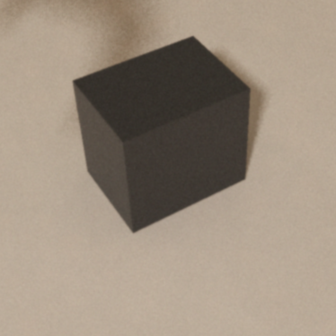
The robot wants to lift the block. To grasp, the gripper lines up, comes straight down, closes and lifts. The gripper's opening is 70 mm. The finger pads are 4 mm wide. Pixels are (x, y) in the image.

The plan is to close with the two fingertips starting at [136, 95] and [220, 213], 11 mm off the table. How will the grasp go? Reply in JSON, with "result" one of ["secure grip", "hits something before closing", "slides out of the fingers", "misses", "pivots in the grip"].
{"result": "secure grip"}
